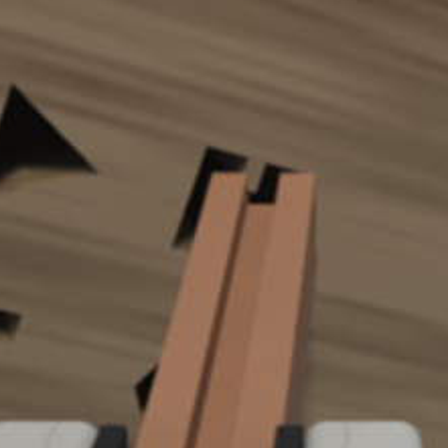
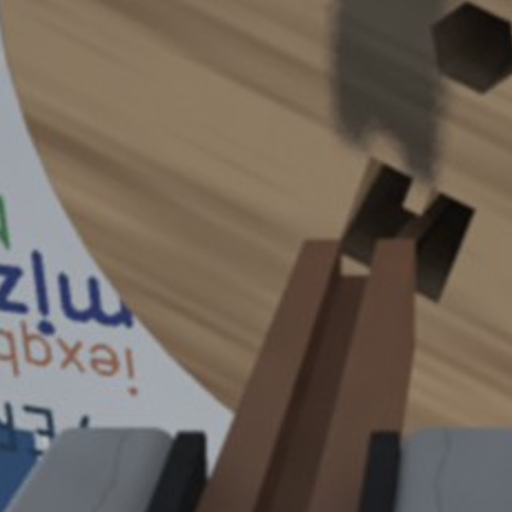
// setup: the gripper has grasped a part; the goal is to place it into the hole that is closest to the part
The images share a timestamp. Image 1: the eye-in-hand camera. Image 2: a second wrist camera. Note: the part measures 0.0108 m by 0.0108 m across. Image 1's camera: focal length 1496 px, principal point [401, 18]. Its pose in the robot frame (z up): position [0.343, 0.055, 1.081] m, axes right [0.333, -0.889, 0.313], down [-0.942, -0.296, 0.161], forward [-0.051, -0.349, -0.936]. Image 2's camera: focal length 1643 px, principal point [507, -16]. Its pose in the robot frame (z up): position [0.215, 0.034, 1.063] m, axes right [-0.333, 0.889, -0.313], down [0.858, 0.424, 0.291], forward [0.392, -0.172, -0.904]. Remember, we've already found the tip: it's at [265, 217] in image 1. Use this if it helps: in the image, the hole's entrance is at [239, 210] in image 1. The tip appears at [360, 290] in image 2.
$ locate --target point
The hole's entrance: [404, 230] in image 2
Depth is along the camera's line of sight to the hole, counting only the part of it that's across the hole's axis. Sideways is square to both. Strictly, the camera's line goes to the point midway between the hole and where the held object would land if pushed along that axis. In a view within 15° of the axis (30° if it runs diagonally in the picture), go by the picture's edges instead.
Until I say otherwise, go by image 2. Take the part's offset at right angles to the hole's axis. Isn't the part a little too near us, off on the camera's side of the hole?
No
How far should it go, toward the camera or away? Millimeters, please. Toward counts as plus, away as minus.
+2.1 mm
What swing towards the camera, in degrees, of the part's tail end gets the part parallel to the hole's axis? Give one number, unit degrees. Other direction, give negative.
-18
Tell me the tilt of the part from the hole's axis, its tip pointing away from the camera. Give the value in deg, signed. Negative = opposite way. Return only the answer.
18
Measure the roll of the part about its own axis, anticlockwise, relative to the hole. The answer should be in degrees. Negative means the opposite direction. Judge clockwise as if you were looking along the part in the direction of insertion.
22
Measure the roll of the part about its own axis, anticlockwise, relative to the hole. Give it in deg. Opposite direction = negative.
22
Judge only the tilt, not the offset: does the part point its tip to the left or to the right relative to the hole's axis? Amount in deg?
9° left
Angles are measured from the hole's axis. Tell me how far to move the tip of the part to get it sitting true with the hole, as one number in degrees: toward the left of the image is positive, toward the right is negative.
-9°
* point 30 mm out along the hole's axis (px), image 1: [307, 300]
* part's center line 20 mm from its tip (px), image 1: [247, 312]
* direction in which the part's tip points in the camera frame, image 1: [0.00, -0.32, 0.95]
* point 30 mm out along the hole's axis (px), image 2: [277, 376]
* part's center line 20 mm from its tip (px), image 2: [340, 367]
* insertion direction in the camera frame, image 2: [0.31, -0.29, 0.90]
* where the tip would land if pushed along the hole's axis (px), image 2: [397, 247]
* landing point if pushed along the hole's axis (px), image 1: [246, 192]
